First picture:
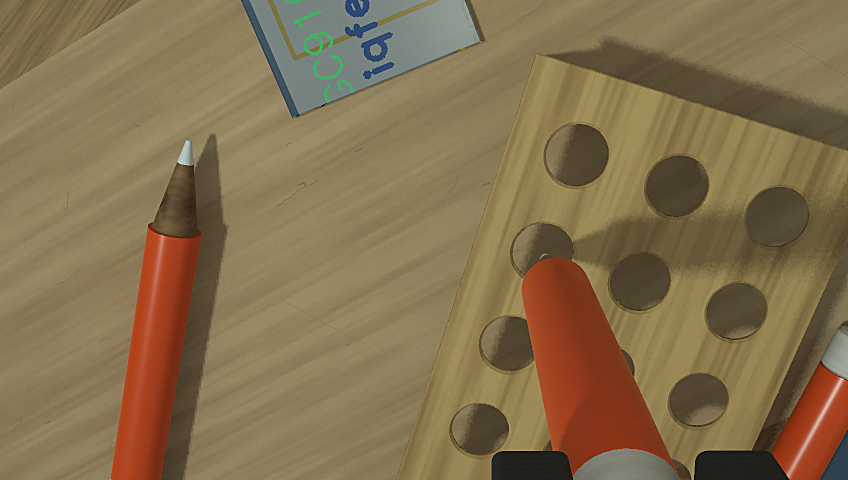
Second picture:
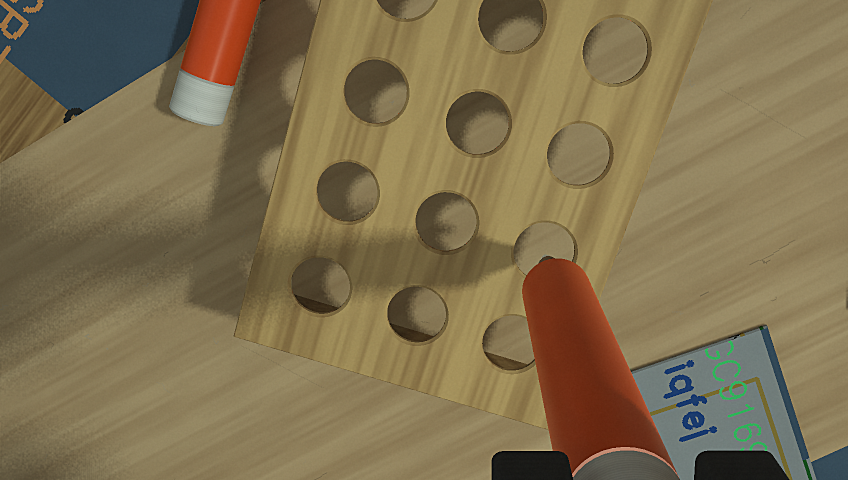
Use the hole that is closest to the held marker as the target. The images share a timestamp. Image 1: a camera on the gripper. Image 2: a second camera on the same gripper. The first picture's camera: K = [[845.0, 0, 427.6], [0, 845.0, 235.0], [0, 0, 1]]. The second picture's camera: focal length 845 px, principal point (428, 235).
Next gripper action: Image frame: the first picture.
It's lined up and straight, so push it straight in.
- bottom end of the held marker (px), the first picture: (544, 256)
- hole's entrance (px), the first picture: (543, 253)
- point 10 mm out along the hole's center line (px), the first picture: (546, 262)
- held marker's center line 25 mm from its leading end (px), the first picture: (553, 281)
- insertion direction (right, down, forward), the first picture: [0.04, -0.26, 0.97]
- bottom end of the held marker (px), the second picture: (545, 257)
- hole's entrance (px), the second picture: (544, 252)
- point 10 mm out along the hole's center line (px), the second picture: (547, 262)
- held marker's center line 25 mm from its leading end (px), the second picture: (553, 282)
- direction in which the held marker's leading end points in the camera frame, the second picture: [0.04, -0.26, 0.97]
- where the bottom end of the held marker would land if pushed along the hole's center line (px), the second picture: (544, 253)
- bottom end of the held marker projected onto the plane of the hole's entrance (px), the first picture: (543, 252)
